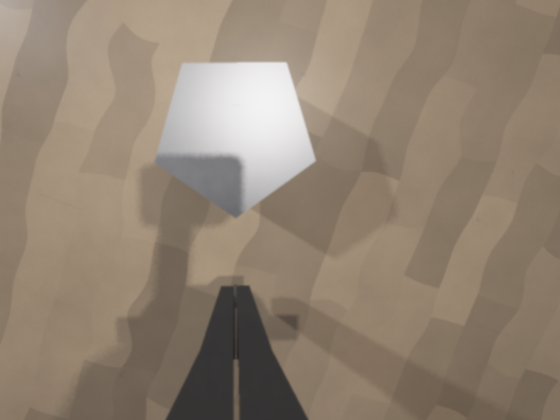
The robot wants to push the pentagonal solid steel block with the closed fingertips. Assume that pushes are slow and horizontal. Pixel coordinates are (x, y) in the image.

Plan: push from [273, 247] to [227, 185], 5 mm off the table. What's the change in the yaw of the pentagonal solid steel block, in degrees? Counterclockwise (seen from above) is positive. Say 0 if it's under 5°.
-17
